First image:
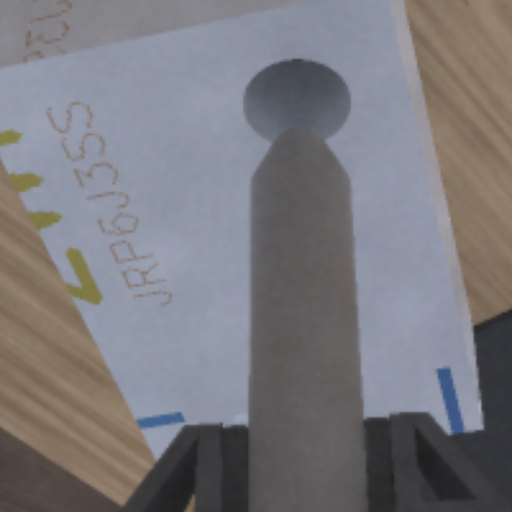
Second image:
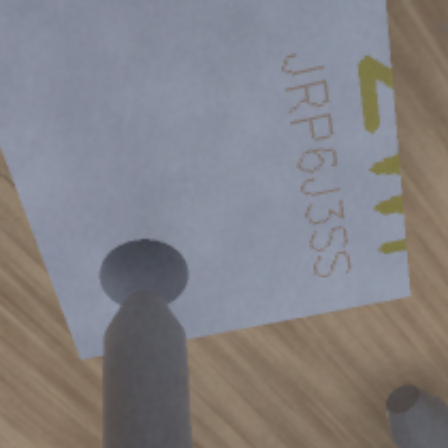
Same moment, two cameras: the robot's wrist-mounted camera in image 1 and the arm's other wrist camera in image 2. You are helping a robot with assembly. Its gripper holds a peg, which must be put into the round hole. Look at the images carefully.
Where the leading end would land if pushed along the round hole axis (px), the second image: [142, 273]
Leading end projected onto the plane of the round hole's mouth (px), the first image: [298, 107]
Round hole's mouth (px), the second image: [144, 275]
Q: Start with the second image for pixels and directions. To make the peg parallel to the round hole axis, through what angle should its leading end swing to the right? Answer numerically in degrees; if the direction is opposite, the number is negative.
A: 0
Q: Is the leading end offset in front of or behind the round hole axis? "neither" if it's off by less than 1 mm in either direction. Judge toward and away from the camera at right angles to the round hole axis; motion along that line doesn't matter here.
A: neither
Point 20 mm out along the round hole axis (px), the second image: [147, 385]
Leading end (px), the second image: [143, 308]
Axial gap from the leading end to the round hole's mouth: 6.6 mm
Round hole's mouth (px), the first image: [296, 104]
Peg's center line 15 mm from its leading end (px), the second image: [146, 393]
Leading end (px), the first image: [299, 148]
